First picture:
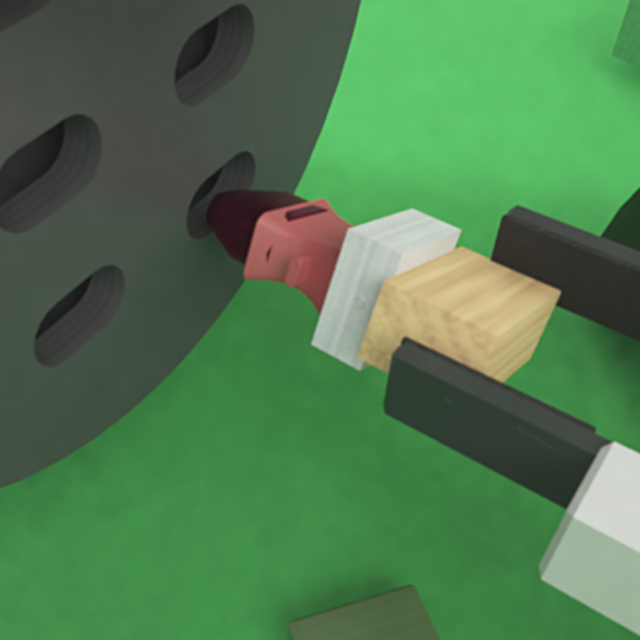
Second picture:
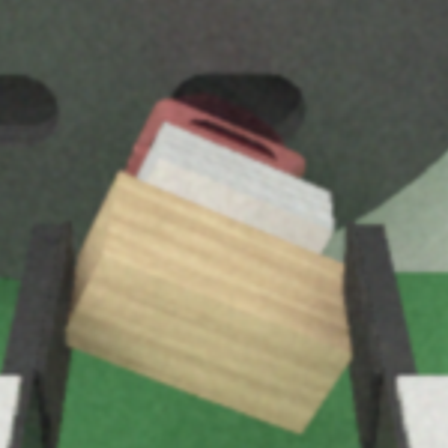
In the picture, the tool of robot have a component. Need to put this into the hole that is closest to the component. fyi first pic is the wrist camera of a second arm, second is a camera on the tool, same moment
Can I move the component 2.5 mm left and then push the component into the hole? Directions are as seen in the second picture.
Not yet. That move goes the wrong way. Tilt the component's tail end 2 degrees right, pivoting on its tip. Turn it 25 degrees counterclockwise, as seen from its tail end. Move the component 2.5 mm right. Then guide it straight in.
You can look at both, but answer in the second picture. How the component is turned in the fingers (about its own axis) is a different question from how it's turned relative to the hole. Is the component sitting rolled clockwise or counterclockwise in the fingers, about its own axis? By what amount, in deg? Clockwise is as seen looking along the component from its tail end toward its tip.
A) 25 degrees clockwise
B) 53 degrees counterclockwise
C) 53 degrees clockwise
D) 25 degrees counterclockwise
A
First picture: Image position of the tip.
[224, 207]
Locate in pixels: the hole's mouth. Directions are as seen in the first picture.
[222, 195]
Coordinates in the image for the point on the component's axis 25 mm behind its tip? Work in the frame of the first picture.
[337, 262]
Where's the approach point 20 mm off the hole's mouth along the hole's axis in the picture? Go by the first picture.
[311, 235]
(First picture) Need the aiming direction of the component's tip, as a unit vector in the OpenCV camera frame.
[-0.78, -0.45, 0.43]
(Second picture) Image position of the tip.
[220, 118]
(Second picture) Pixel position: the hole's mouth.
[237, 110]
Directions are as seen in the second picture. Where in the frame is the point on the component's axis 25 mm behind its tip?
[215, 200]
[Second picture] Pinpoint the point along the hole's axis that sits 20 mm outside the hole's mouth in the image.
[239, 174]
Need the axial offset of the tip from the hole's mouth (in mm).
2.5
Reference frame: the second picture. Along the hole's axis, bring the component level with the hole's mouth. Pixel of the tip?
[220, 110]
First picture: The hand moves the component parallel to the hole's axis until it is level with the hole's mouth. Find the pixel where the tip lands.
[213, 202]
